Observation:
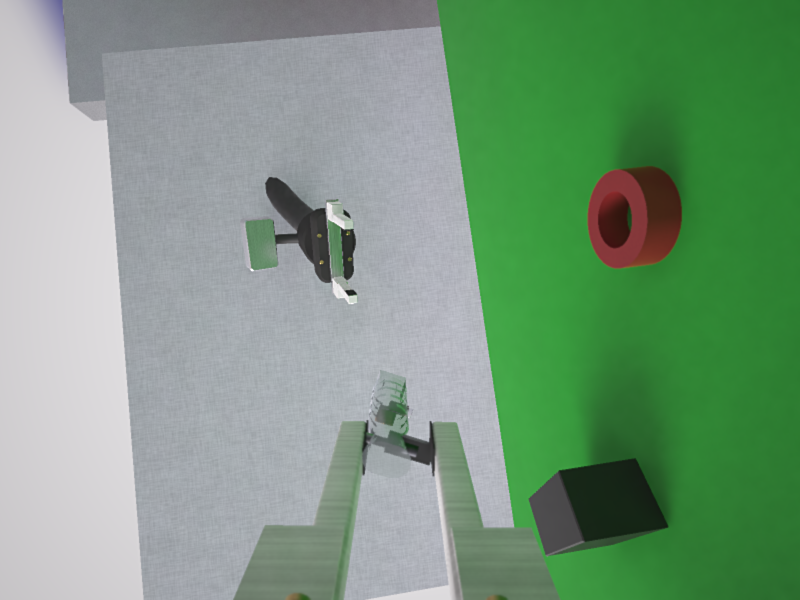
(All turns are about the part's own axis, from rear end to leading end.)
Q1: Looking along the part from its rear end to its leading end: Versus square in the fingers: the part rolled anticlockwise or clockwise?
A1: clockwise
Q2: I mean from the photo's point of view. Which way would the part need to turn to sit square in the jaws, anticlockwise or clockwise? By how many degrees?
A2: 18° anticlockwise
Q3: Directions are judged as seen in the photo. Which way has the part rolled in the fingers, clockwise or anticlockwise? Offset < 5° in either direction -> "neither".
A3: clockwise
